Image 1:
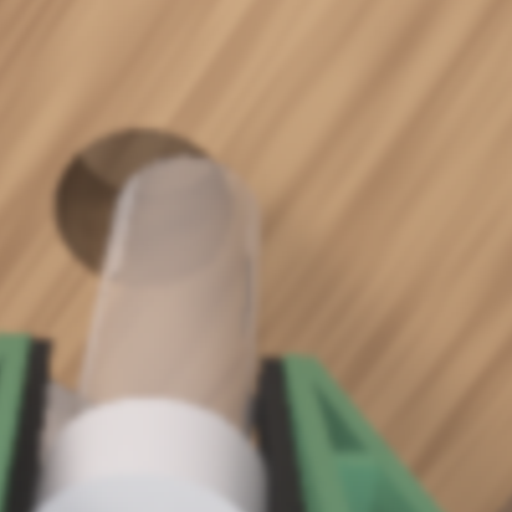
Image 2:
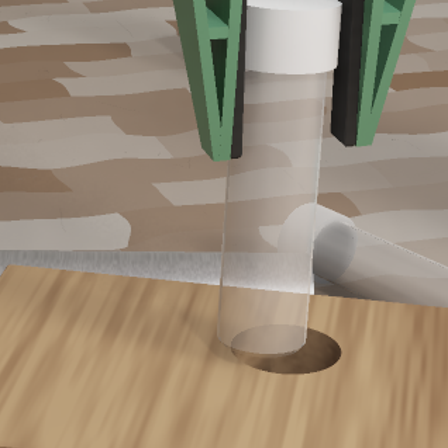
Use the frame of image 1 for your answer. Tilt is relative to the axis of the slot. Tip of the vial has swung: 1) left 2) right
2
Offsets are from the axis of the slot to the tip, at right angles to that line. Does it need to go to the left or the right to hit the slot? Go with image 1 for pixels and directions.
left
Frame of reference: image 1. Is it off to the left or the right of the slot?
right
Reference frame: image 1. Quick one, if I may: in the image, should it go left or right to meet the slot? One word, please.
left
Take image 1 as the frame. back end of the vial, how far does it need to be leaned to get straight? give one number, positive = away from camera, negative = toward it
-4°
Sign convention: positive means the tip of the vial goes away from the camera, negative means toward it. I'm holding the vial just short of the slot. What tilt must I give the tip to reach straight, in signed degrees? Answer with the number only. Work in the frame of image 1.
4
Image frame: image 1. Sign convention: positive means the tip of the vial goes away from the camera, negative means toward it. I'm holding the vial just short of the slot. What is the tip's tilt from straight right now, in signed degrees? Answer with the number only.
-4
